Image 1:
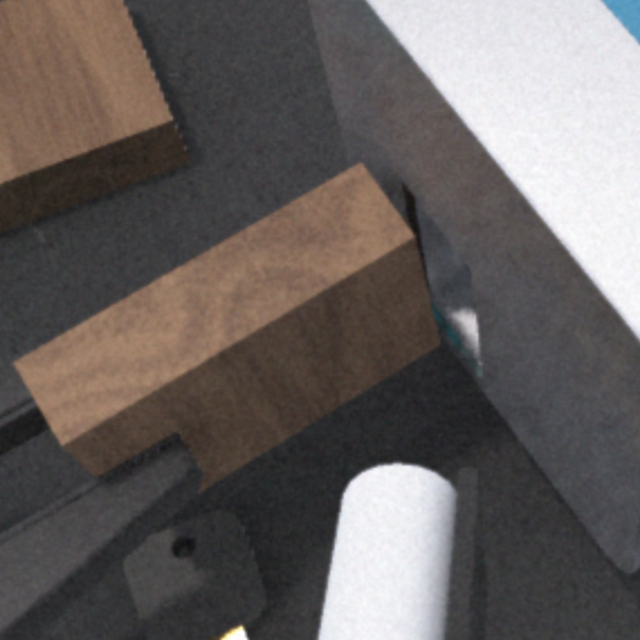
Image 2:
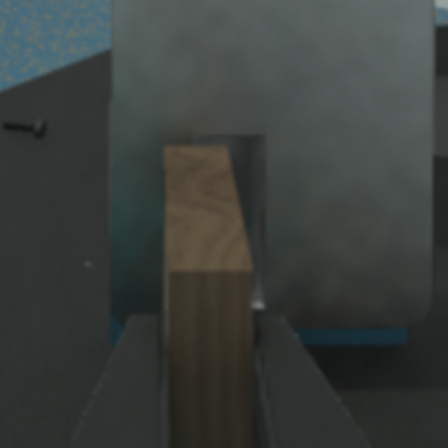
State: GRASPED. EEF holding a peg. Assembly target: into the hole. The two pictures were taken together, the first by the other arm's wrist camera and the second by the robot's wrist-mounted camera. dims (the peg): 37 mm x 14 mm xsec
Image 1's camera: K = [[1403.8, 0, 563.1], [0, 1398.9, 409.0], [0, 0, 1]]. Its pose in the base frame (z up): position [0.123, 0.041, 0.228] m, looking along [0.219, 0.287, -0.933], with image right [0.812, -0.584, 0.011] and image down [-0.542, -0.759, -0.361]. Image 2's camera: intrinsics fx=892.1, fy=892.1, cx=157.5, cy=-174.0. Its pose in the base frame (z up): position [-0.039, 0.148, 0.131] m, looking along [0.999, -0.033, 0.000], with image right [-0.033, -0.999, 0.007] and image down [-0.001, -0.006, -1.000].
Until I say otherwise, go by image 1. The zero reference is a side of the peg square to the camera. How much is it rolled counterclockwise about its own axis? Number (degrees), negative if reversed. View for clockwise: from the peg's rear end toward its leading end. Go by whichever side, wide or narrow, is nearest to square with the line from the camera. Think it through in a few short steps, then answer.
Across its leading end, its midline runs from [379, 225] to [428, 294]
Square to the camera, that would run from [379, 219] to [428, 300]
So it's rolled about 26° counterclockwise
So: 26

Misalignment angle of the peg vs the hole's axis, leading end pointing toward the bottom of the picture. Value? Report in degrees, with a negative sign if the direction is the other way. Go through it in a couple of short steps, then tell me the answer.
Leading end at [403, 259]
50 mm back along its center line: [105, 437]
If it were straight, that would be at [108, 442]
The difference has a component of 5.7 px toward the top of the picture
At about 7.11 px/mm, that's 5.7 / 7.11 = 0.8 mm
Its rear end leans asin(0.8 / 50) = 1° that way, so its leading end points toward the bottom of the picture
So: 1

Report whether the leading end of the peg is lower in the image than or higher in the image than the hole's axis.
higher

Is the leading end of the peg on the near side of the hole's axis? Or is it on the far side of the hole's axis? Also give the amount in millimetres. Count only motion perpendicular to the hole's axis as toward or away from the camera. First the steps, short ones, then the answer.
Image 1: leading end at [403, 259], hole at [445, 288]
Image 2: leading end at [195, 228], hole at [228, 221]
Let g be the gap along the axis, d the offset away from image 1's camera, and s the offset downward in image 1
s ≈ -6.8 mm
In image 1 it looks 2.9 mm out along the axis: 0.98 g + 0.2 d = 2.9
In image 2 it looks -7.6 mm across the axis (right is positive): -0.64 d + 0.77 s = -7.6
Solving: g = 2.2 mm, d = 3.7 mm
So: far side, 3.7 mm
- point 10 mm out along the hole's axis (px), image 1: [388, 324]
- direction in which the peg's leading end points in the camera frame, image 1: [0.83, -0.53, 0.19]
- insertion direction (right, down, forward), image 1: [0.81, -0.54, 0.22]
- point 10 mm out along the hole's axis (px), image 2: [233, 241]
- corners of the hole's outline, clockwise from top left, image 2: [196, 138], [261, 138], [260, 303], [195, 304]
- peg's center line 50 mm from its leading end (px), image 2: [209, 368]
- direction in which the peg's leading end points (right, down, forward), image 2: [0.00, -0.02, 1.00]
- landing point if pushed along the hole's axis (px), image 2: [194, 223]
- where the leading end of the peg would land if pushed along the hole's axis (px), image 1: [416, 252]
